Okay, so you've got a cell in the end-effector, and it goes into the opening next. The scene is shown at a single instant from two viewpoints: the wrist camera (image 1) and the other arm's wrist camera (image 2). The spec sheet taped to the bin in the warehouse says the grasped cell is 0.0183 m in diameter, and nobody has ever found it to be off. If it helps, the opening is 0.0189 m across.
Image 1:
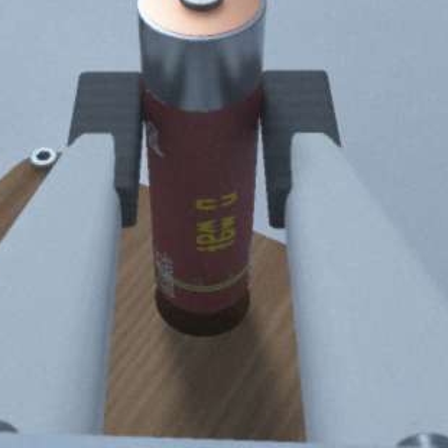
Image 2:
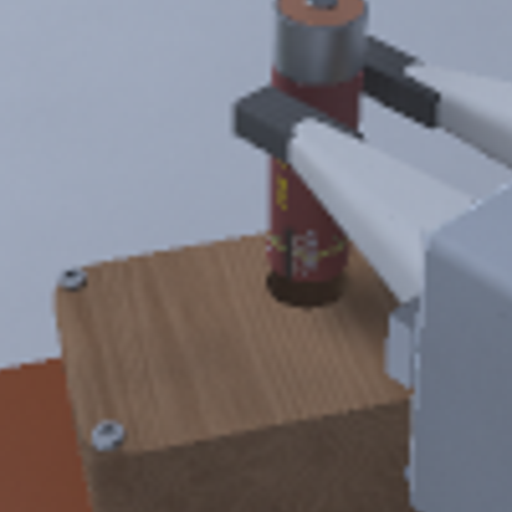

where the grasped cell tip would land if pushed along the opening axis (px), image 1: (202, 297)
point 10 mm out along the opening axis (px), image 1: (202, 264)

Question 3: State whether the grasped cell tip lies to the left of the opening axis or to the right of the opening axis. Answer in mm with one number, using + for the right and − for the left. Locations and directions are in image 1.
0

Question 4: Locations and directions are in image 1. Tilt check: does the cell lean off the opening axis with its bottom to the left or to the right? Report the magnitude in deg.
0°

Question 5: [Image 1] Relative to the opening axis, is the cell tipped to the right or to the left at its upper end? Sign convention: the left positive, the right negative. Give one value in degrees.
0

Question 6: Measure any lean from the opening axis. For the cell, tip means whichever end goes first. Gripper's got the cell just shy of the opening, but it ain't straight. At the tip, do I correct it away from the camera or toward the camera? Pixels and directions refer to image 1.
Toward

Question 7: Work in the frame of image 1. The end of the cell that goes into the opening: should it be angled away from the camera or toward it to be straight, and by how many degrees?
Toward the camera, 3°
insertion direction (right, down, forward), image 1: [0.07, 0.77, 0.63]
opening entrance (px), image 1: (202, 296)
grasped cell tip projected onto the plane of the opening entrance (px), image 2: (308, 282)
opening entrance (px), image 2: (307, 281)
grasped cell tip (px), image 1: (202, 273)
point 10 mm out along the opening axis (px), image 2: (307, 246)
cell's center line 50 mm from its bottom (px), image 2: (317, 67)
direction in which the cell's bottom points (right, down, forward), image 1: [0.07, 0.73, 0.68]
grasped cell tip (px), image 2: (308, 256)
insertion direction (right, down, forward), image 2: [-0.05, 0.63, 0.77]

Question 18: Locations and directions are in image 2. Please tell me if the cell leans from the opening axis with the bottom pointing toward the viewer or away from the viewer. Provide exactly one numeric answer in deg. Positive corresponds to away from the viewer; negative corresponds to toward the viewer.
+2

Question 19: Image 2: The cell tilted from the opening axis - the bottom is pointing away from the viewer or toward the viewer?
away
